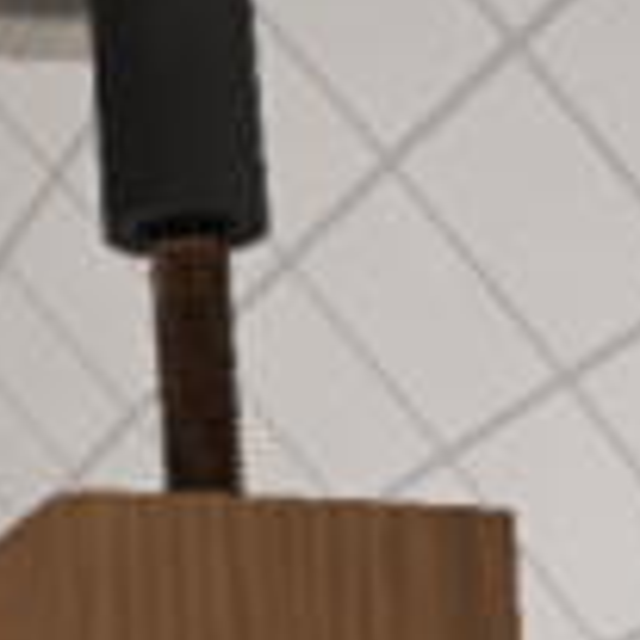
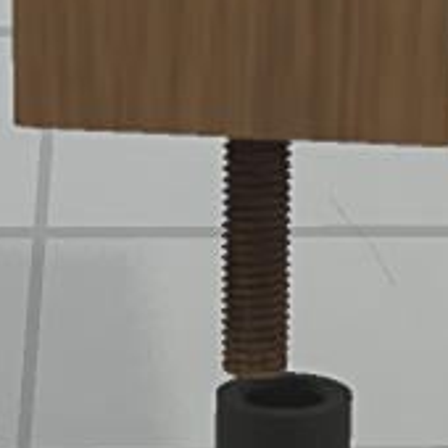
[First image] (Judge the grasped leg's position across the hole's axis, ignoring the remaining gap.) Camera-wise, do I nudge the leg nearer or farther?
farther
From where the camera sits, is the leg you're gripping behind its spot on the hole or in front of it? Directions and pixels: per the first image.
In front
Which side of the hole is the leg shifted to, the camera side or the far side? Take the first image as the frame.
The camera side, 2.7 mm.
